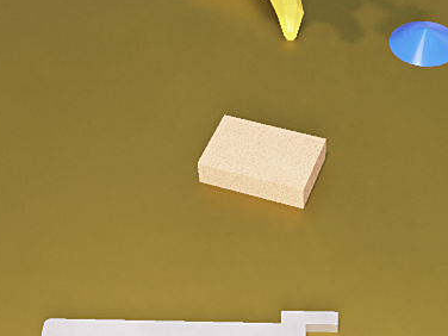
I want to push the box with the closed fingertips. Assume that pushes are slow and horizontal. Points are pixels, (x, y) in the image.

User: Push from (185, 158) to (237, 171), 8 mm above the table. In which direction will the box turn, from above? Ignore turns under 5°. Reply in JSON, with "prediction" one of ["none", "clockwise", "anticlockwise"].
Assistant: {"prediction": "anticlockwise"}
